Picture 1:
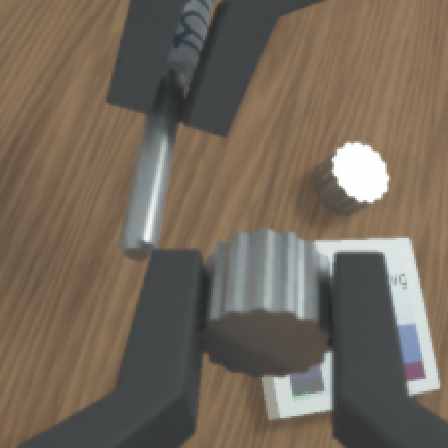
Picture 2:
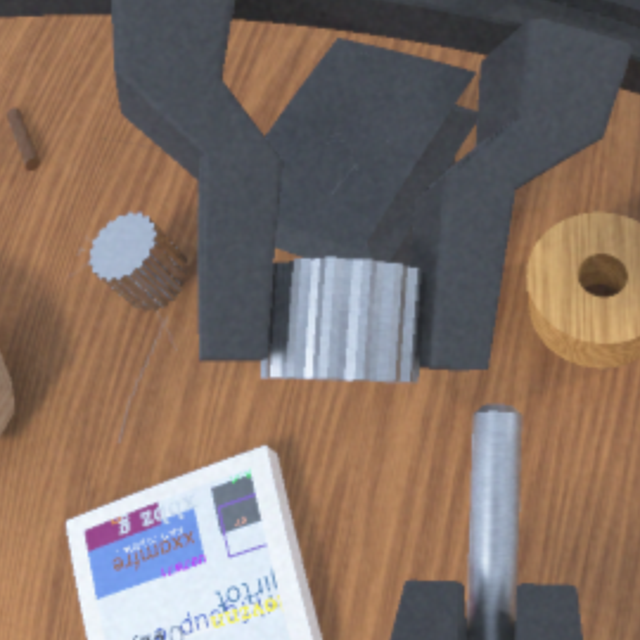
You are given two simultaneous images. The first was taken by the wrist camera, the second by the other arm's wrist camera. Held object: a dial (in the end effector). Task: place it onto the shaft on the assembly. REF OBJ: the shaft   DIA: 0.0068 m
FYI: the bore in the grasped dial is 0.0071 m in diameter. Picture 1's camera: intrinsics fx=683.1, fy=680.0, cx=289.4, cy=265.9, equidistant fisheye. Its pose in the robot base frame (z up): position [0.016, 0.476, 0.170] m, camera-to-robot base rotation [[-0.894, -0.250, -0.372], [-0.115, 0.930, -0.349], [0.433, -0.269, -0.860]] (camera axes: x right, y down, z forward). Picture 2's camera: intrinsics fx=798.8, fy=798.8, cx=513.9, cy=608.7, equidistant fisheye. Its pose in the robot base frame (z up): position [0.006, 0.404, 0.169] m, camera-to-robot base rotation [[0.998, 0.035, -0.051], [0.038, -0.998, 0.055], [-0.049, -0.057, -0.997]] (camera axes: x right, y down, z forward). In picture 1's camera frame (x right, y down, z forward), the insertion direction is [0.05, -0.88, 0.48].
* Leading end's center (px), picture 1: (268, 270)
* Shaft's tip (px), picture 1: (136, 254)
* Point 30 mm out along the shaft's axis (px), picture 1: (109, 429)
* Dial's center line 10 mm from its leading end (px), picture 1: (265, 322)
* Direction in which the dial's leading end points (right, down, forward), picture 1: [0.02, -0.79, 0.62]
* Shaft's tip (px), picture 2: (497, 406)
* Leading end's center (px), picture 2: (339, 379)
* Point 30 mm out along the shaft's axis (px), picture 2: (504, 205)
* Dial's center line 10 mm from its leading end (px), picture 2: (344, 303)
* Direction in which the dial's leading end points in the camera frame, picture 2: [-0.07, 0.96, 0.26]
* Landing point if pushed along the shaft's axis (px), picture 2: (338, 394)
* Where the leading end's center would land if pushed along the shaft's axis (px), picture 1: (268, 259)
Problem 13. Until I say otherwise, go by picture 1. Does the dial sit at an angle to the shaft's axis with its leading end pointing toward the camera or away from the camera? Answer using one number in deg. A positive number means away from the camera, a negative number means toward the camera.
+9.5
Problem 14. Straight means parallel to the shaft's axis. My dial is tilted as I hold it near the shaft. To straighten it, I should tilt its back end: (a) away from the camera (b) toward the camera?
a
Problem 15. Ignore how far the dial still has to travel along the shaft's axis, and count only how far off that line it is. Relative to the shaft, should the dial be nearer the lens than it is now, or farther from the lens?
Farther
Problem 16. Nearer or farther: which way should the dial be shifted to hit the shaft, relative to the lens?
Farther
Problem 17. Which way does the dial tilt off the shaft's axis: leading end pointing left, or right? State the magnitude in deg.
Right, 0.2 degrees
